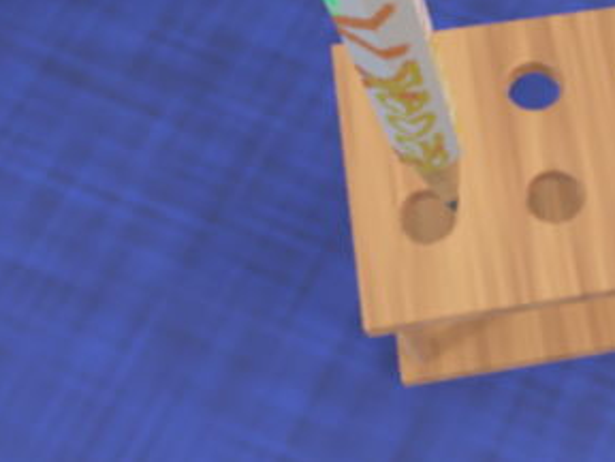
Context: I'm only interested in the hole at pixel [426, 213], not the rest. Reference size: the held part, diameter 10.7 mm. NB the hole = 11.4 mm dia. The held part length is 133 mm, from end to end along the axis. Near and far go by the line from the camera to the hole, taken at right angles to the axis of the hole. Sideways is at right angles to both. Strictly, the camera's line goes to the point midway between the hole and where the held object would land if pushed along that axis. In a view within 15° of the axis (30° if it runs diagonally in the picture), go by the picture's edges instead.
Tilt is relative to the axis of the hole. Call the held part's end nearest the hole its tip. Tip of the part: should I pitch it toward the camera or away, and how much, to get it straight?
Away, 2°
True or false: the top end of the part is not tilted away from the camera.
False
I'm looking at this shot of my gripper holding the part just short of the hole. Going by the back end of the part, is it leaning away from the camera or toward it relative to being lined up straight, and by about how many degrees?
Away from the camera, 2°
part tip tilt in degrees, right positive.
2
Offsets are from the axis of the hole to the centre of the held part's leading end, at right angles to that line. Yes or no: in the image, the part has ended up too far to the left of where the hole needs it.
No
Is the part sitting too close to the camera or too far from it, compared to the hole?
Too close
